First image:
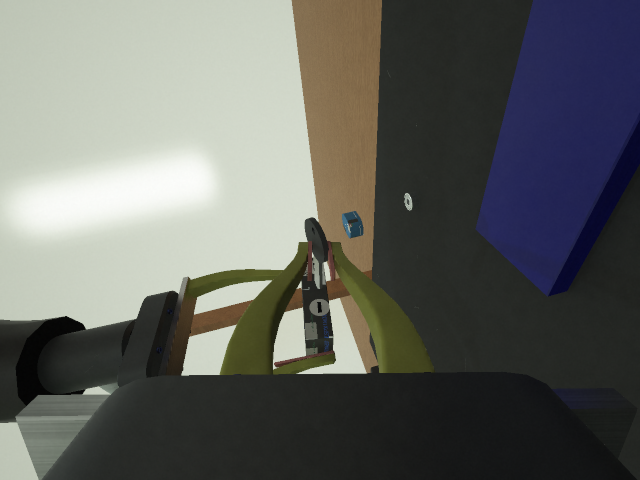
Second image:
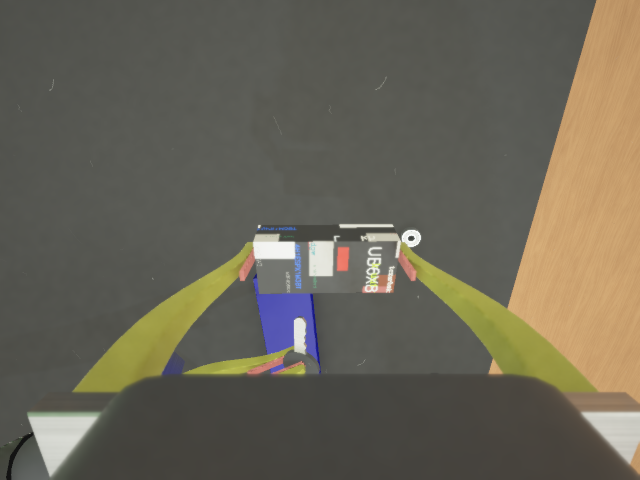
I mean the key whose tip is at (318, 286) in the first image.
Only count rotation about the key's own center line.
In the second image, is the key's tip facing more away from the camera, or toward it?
Toward
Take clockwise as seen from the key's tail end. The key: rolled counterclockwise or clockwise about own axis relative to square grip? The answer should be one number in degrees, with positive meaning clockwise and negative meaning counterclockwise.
-25
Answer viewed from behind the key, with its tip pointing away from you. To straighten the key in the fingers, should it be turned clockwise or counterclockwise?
Clockwise
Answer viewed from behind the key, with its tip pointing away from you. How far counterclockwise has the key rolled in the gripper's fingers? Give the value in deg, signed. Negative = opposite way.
+25
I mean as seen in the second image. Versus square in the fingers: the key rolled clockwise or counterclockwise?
Clockwise
